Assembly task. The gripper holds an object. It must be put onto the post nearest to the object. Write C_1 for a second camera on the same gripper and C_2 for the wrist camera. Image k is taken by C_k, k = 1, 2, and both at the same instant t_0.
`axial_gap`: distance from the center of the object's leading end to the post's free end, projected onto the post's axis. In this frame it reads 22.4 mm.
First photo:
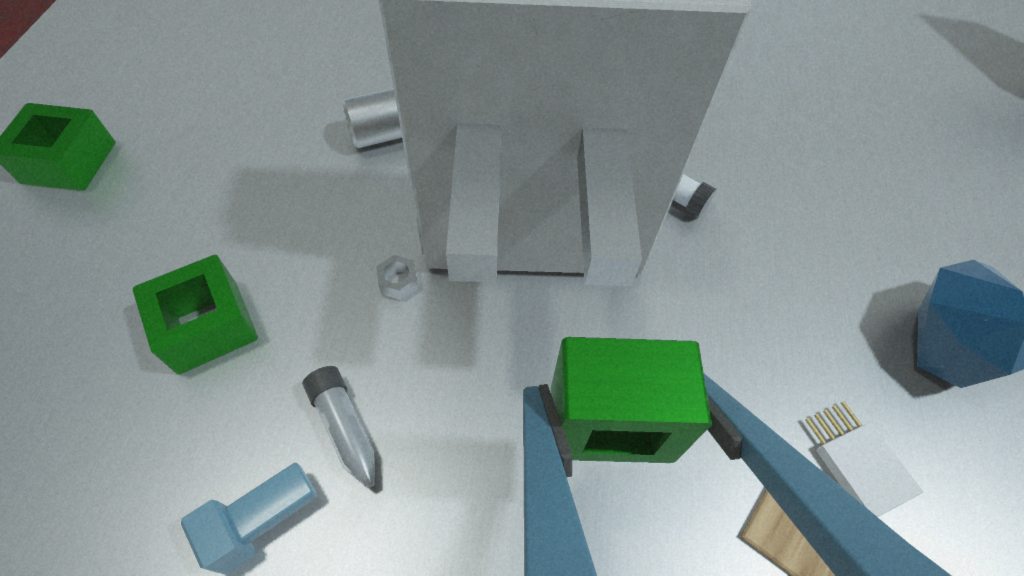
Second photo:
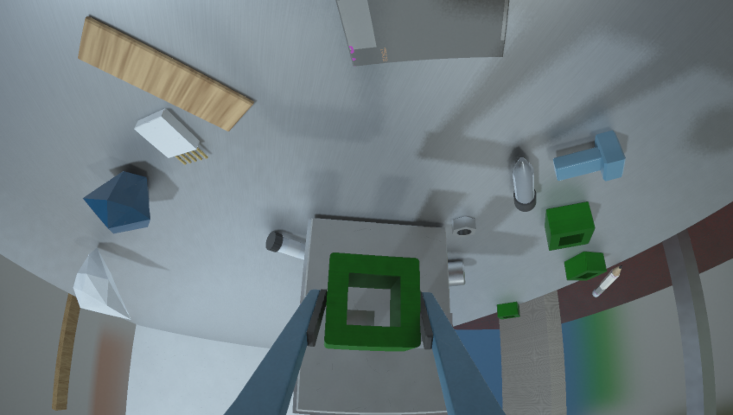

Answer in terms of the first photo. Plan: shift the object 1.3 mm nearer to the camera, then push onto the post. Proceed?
Yes. It's already straight, so go ahead.
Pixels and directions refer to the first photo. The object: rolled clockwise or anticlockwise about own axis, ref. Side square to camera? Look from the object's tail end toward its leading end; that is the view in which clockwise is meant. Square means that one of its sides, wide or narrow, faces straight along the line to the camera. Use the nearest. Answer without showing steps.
Clockwise
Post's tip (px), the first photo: (612, 272)
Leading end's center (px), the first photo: (618, 366)
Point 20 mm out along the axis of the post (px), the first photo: (619, 353)
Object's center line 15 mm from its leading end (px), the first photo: (624, 437)
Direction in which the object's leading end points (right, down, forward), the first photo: [0.02, -0.85, 0.52]
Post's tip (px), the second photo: (359, 324)
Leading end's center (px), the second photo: (367, 310)
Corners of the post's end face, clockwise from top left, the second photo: (346, 309), (374, 310), (373, 339), (344, 337)
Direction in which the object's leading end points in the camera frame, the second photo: [-0.12, 0.46, 0.88]
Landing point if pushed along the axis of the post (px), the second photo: (360, 320)
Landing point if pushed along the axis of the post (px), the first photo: (610, 275)
